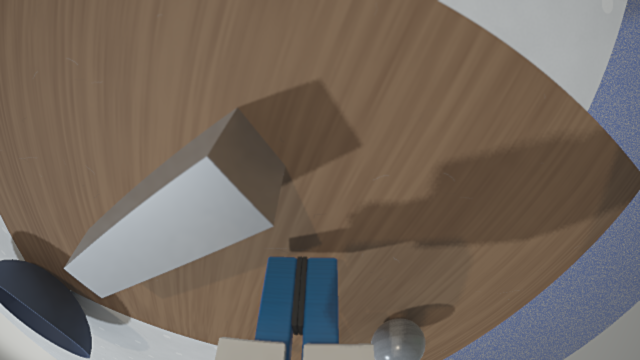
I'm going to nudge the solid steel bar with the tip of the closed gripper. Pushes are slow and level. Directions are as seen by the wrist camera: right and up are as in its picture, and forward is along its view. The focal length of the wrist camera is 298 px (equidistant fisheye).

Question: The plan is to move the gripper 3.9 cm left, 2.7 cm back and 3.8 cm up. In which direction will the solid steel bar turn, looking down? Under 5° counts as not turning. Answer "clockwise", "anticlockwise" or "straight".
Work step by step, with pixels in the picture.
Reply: The push goes from [303, 262] to [187, 174].
In the picture, it goes mostly left.
The center of mass is at [143, 229]. Projected to the push's height, it's at [150, 218].
The push's line passes above the center of mass.
Pushing left, above the center of mass, turns it counterclockwise.
Answer: anticlockwise
